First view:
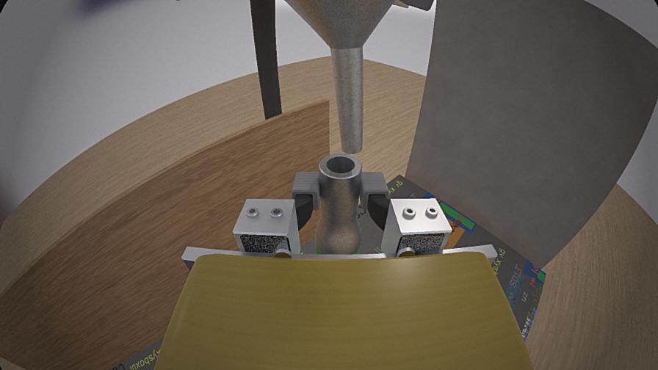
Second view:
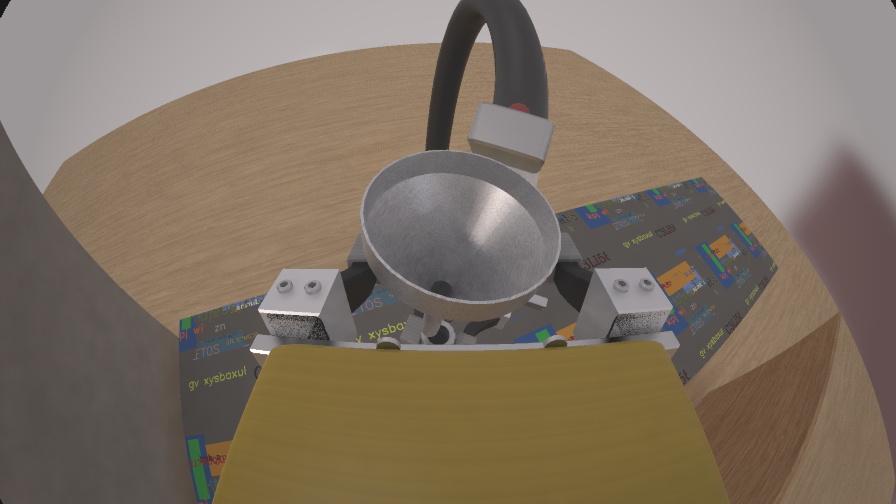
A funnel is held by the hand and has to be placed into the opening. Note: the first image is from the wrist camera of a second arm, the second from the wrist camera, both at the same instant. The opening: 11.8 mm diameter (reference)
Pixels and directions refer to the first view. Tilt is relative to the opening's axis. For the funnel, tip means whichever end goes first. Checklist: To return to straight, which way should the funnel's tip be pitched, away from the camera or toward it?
The tip should be pitched 2° toward the camera.
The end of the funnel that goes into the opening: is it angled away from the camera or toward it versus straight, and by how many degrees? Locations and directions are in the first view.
Away from the camera, 2°
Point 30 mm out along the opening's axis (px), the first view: [342, 94]
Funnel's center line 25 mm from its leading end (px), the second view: [436, 307]
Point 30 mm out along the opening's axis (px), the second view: [441, 309]
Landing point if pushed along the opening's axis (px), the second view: [429, 334]
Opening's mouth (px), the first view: [340, 164]
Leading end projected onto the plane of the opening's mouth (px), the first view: [351, 162]
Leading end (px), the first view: [352, 148]
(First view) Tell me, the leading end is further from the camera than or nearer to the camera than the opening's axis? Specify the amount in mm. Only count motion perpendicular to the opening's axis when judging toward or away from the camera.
1.9 mm further
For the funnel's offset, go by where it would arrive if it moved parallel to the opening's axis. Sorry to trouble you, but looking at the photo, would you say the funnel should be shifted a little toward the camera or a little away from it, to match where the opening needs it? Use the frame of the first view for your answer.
toward
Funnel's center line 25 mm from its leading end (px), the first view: [349, 89]
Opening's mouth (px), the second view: [438, 334]
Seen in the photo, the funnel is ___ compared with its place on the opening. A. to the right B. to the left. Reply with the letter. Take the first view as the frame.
A
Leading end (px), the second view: [429, 329]
